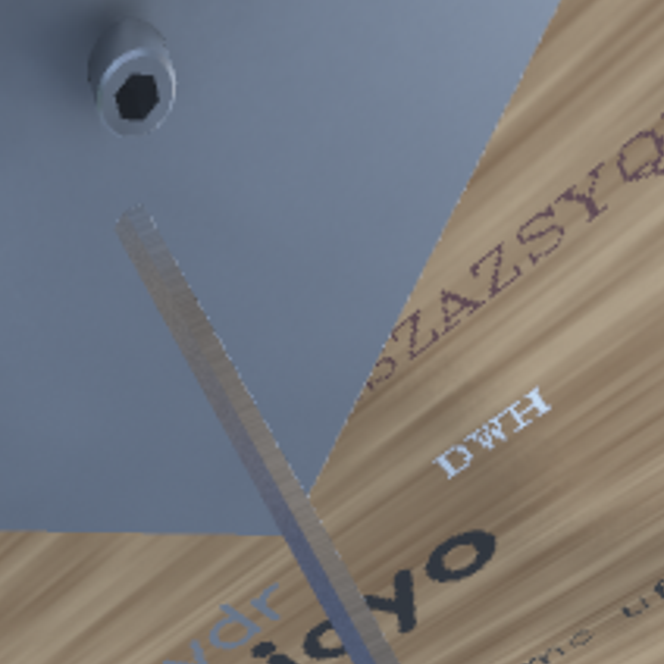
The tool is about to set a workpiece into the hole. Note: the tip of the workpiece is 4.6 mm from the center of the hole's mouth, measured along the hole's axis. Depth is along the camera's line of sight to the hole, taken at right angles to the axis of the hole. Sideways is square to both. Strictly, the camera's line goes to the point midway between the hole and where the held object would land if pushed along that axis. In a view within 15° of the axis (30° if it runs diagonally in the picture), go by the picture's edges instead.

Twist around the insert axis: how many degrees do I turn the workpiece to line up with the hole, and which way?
13°, clockwise

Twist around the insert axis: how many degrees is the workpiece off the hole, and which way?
13°, counterclockwise
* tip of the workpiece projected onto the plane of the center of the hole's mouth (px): [121, 188]

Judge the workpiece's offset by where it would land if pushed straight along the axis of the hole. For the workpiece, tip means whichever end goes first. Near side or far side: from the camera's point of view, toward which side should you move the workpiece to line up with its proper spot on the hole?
Near side

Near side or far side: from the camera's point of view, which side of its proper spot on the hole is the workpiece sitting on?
Far side
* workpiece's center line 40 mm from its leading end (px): [324, 568]
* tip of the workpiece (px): [130, 220]

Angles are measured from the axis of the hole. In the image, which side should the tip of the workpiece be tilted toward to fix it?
Right

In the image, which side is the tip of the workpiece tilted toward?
Left
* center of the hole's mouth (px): [137, 97]
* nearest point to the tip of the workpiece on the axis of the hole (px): [147, 130]

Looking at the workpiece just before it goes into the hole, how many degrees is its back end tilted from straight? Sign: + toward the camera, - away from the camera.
-17°

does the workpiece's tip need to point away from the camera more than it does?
yes
